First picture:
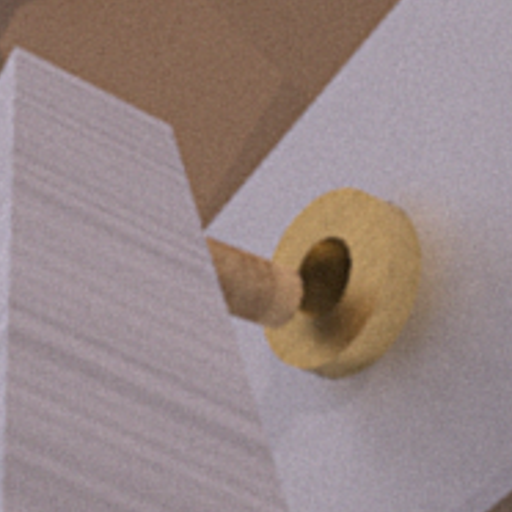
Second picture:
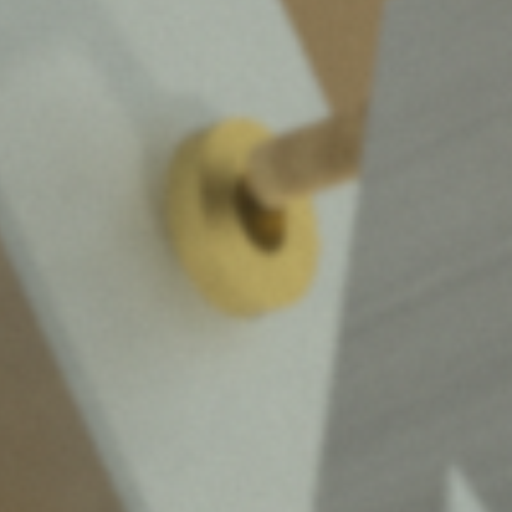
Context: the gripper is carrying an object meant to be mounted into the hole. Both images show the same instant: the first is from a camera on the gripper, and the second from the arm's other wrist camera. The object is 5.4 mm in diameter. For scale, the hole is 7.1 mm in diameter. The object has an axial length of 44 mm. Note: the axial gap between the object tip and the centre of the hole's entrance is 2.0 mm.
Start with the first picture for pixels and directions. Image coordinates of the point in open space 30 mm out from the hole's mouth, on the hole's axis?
[12, 156]

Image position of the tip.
[286, 300]

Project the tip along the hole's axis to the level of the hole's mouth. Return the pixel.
[304, 307]

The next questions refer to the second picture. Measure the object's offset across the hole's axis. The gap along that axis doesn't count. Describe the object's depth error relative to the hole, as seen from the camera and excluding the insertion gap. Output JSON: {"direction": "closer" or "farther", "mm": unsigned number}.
{"direction": "closer", "mm": 1.5}

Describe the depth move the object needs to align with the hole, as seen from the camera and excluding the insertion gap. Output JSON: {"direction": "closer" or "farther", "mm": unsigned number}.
{"direction": "farther", "mm": 1.5}

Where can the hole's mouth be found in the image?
[261, 211]

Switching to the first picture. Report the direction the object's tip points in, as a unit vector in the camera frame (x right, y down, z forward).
[0.85, 0.30, 0.44]

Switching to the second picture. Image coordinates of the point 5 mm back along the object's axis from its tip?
[311, 158]

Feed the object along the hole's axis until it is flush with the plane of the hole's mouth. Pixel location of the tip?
[240, 183]

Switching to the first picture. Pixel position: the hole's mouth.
[322, 276]

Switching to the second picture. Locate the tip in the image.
[260, 176]

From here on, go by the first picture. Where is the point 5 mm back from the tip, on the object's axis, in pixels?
[238, 283]

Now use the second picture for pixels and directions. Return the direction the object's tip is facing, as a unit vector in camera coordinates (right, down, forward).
[-0.84, 0.35, 0.41]

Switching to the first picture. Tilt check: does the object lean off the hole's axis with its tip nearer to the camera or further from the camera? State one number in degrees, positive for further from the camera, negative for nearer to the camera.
0
